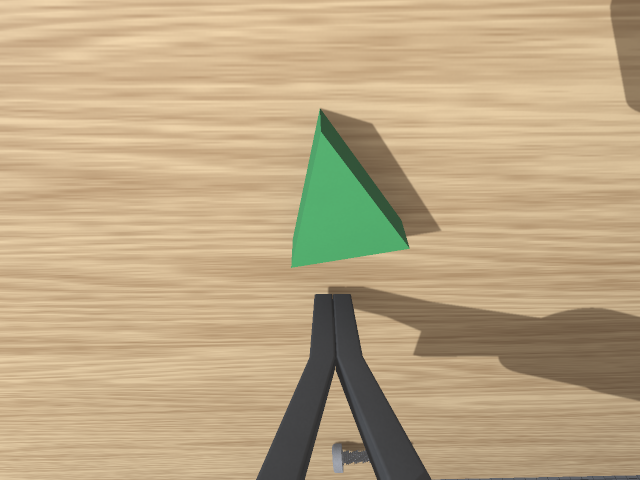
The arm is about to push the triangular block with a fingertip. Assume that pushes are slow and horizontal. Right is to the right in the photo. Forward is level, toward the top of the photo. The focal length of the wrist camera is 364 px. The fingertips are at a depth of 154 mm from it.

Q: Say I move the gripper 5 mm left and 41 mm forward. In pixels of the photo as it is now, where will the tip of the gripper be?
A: [321, 228]

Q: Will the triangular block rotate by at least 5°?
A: Yes

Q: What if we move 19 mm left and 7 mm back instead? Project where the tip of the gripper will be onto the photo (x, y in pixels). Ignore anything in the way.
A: [287, 313]
